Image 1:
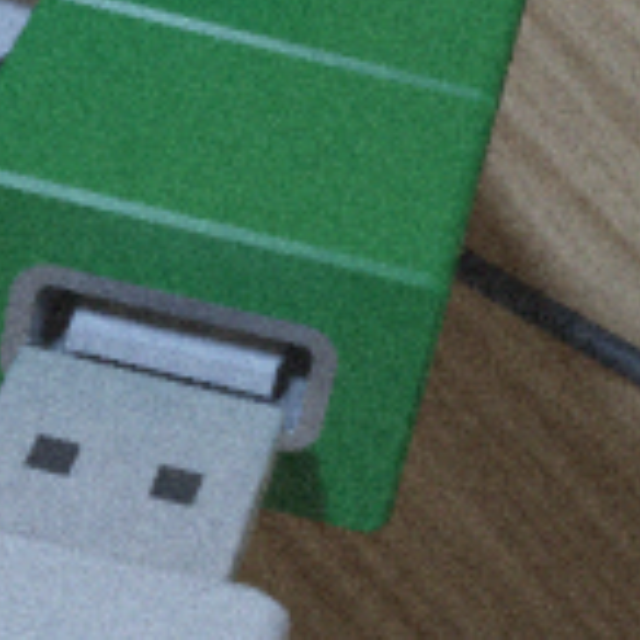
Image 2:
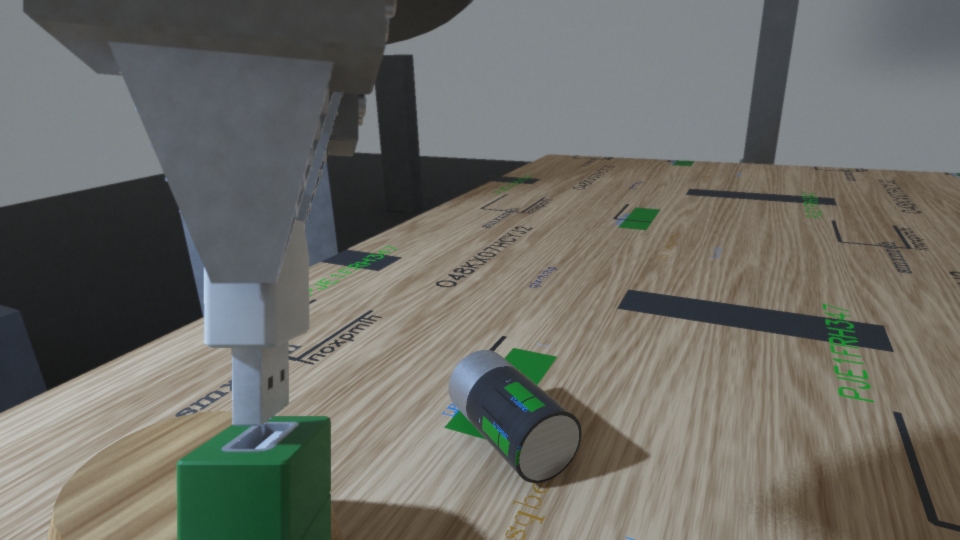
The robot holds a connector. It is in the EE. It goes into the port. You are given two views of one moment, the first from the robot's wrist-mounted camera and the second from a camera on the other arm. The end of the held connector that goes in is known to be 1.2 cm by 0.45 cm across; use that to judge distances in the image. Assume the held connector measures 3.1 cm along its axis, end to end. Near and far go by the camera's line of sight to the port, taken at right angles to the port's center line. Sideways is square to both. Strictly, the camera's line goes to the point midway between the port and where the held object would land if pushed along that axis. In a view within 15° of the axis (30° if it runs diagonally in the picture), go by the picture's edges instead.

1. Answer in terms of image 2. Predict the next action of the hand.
It's lined up and straight, so slide it straight in.
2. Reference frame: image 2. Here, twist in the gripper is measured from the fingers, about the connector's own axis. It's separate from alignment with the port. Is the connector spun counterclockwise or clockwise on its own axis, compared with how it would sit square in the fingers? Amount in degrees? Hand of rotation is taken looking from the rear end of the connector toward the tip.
Clockwise, 16°
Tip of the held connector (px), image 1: x=147, y=411
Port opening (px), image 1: x=168, y=358
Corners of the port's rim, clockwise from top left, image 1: x=38, y=281, x=316, y=347, x=294, y=434, x=21, y=369
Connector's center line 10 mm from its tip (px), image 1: x=72, y=591
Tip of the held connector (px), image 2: x=262, y=414
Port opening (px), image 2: x=262, y=435
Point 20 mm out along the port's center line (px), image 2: x=262, y=309
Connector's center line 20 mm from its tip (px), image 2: x=261, y=288
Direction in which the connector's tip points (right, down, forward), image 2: [0.00, 1.00, 0.03]
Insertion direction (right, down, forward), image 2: [0.00, 1.00, 0.02]
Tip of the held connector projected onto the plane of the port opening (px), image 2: x=262, y=435
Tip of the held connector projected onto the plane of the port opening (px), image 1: x=168, y=358
